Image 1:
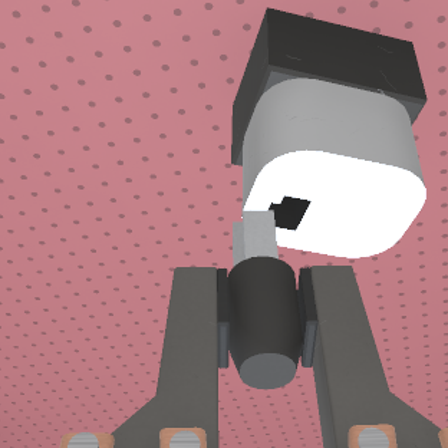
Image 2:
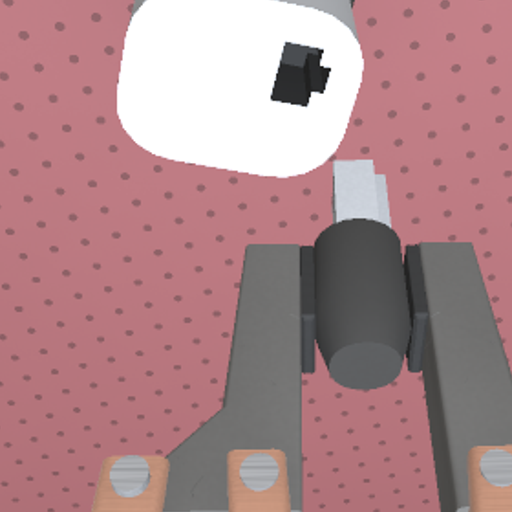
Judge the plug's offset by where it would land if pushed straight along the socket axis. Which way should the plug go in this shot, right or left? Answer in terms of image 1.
It should go right.
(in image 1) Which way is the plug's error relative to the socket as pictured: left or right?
Left
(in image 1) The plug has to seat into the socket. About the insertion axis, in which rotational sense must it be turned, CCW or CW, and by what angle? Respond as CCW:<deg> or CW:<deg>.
CW:14
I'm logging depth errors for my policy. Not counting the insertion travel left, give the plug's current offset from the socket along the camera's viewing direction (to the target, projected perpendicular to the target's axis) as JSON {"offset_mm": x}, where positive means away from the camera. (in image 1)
{"offset_mm": -13.4}
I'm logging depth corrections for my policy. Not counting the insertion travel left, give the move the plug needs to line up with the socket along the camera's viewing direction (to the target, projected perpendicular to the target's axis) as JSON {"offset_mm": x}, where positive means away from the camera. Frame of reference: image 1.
{"offset_mm": 13.4}
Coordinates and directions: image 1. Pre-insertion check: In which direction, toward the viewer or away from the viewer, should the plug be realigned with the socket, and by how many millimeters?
Away from the viewer, 13.4 mm
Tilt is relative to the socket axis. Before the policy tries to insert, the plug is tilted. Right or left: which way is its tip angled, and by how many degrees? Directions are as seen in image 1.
Left, 3 degrees
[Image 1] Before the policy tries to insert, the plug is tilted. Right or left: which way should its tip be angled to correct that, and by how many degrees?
Right, 3 degrees
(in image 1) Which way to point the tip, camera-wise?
Toward the camera.
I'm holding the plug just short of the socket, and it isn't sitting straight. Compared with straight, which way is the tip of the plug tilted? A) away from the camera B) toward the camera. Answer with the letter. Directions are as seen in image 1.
A
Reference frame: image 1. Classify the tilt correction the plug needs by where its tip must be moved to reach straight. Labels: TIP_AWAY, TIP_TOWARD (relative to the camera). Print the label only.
TIP_TOWARD
